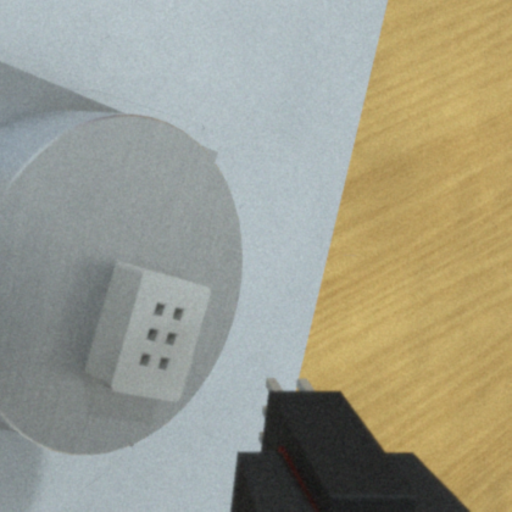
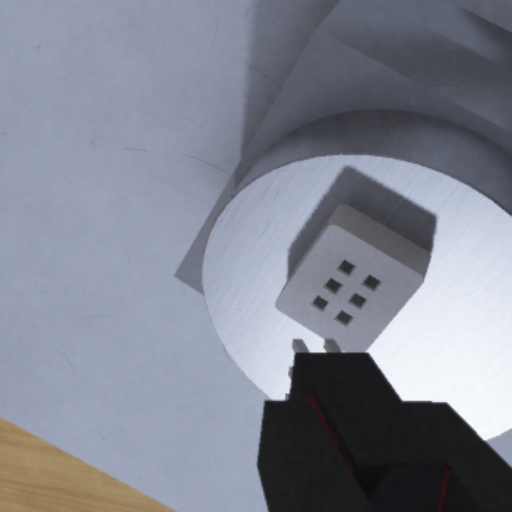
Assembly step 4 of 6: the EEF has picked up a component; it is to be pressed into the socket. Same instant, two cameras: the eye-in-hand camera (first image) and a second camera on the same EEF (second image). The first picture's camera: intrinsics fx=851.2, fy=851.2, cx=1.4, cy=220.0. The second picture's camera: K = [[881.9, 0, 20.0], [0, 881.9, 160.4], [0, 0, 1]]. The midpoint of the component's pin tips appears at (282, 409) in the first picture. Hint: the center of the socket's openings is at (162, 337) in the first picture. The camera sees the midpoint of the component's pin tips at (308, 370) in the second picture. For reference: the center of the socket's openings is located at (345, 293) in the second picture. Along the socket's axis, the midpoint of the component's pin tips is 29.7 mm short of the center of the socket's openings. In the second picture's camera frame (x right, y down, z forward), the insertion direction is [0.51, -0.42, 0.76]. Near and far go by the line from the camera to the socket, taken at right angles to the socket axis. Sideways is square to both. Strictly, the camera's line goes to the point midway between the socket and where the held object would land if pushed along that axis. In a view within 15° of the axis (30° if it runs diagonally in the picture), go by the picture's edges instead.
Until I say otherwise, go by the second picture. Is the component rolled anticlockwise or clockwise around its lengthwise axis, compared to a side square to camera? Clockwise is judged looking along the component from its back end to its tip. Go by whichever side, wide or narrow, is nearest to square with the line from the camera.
clockwise
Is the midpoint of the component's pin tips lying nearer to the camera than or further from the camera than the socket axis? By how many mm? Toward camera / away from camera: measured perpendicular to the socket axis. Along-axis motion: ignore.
nearer, 4 mm
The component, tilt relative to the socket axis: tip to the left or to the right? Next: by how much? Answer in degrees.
left, 28 degrees
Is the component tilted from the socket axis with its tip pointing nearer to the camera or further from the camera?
further
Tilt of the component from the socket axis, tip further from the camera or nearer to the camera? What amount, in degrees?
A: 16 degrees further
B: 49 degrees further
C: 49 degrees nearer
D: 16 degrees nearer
A
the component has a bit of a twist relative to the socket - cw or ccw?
ccw
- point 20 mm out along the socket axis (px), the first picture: (240, 367)
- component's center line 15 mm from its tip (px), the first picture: (314, 463)
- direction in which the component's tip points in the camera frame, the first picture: [-0.01, -0.33, 0.94]
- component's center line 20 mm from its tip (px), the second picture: (354, 450)
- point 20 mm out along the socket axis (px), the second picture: (318, 355)
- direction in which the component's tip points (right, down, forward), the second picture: [-0.01, -0.33, 0.94]
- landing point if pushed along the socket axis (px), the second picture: (350, 275)
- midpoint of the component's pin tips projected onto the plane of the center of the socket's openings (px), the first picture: (161, 358)
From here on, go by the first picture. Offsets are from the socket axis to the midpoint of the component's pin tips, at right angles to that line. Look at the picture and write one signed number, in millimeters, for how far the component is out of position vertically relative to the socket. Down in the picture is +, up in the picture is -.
+4 mm
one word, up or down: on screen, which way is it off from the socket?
down
